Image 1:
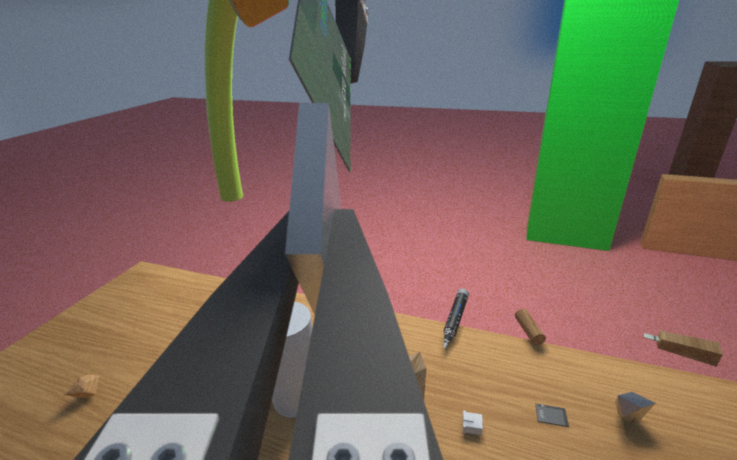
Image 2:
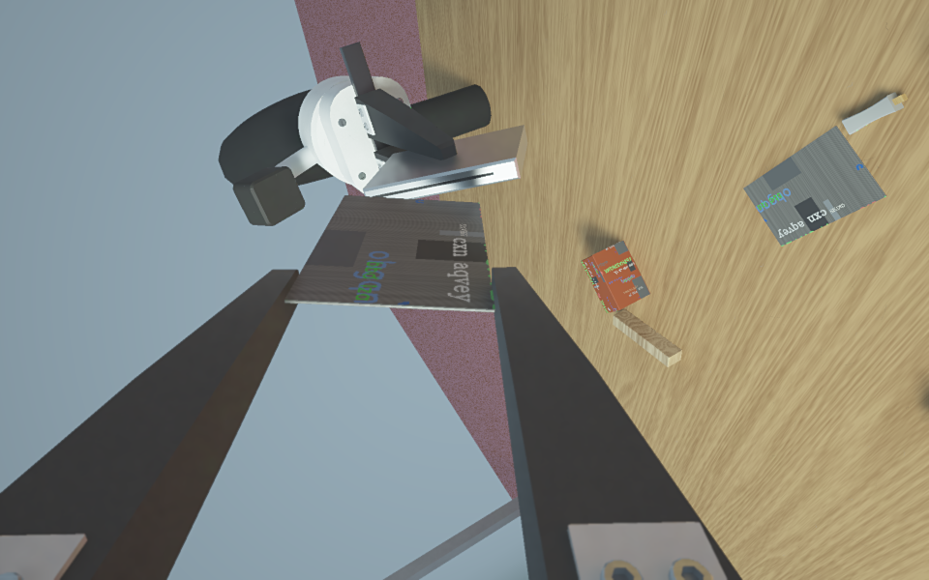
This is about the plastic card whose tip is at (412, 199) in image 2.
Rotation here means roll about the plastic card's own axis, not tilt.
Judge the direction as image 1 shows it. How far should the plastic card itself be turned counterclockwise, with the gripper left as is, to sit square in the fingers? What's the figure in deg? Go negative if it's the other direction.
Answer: -3.8

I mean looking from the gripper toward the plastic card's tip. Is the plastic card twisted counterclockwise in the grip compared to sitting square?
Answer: no

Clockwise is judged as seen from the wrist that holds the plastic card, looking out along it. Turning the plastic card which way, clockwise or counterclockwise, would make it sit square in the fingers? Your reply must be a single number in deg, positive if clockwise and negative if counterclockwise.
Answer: -3.8

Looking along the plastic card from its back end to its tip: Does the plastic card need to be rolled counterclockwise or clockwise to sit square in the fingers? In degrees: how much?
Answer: counterclockwise, 3.8°
